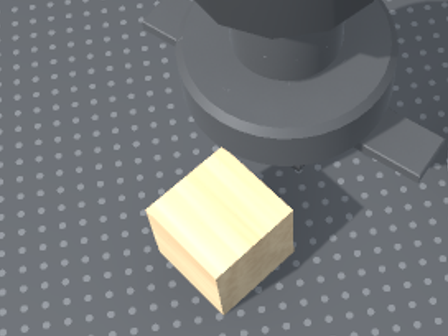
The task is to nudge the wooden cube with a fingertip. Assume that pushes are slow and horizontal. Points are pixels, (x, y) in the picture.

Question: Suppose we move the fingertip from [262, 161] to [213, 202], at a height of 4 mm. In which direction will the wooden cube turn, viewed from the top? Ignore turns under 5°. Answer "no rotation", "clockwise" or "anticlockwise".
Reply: anticlockwise
